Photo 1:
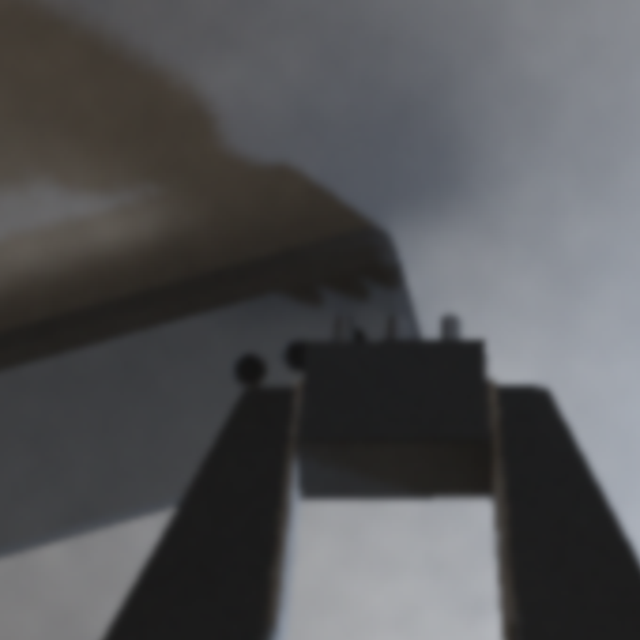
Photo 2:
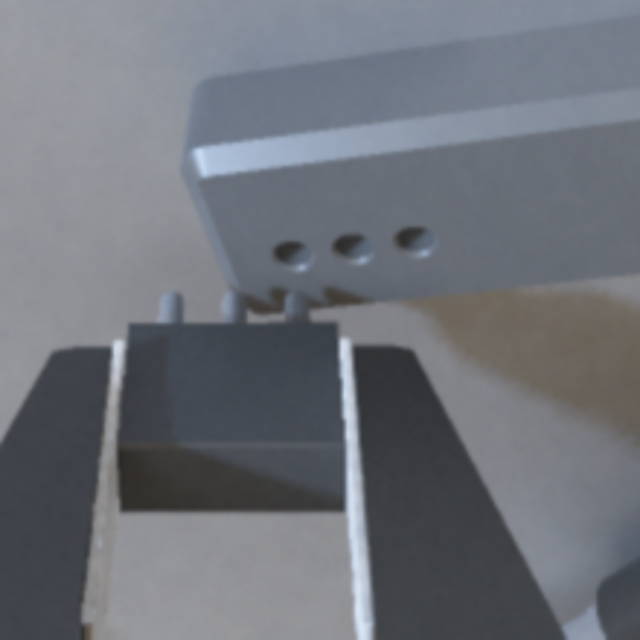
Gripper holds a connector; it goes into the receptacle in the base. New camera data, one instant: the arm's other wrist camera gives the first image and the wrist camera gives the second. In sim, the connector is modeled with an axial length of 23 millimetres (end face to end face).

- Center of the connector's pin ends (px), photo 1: (397, 323)
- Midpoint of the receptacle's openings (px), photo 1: (299, 355)
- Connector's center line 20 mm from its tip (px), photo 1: (395, 450)
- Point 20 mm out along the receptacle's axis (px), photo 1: (302, 423)
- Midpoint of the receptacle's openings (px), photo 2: (353, 249)
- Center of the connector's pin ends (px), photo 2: (234, 301)
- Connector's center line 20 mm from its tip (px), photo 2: (232, 455)
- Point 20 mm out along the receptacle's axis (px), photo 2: (341, 454)
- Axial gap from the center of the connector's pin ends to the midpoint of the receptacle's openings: 3.0 mm
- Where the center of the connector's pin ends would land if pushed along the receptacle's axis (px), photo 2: (238, 273)
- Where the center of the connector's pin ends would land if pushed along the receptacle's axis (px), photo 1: (395, 314)

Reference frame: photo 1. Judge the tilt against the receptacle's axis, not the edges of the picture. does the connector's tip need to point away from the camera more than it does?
yes

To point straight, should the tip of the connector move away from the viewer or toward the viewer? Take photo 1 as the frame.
away

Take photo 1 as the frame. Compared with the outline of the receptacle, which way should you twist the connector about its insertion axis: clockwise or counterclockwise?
Twist it counterclockwise.

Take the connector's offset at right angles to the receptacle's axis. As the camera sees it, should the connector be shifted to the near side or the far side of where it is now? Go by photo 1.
the far side

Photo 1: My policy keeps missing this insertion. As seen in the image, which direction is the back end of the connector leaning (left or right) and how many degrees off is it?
Left, 6.9 degrees

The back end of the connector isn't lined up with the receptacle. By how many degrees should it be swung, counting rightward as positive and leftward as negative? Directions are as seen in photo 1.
+6.9°
